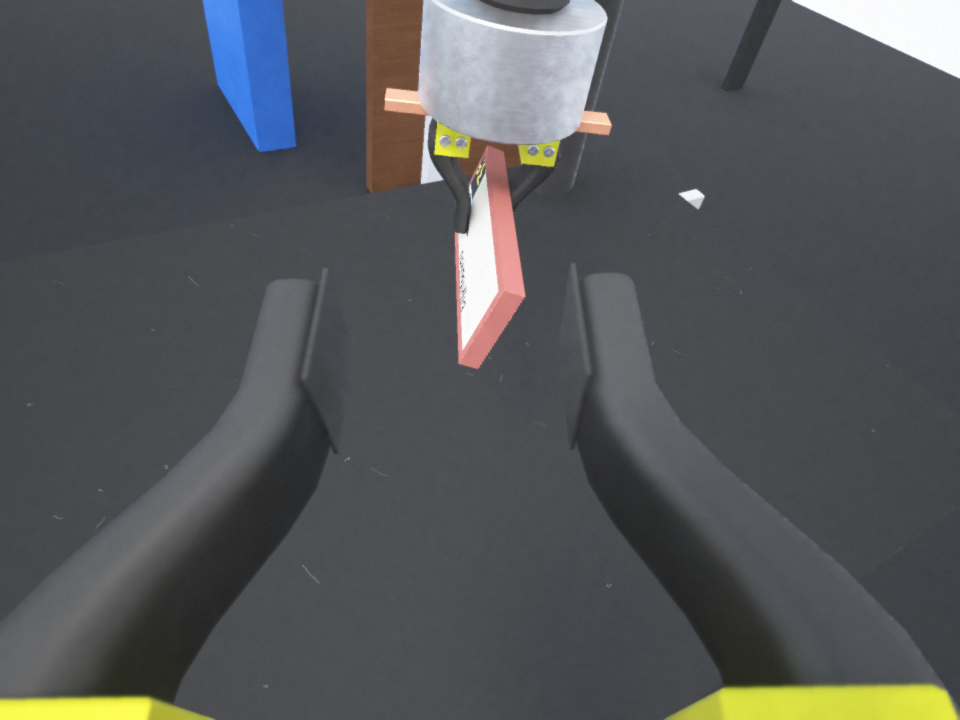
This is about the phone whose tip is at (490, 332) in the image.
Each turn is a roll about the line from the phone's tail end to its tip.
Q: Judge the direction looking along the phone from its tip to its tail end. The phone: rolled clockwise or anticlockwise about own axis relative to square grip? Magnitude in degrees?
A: 17 degrees clockwise
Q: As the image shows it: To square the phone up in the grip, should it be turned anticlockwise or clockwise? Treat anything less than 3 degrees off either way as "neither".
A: Anticlockwise
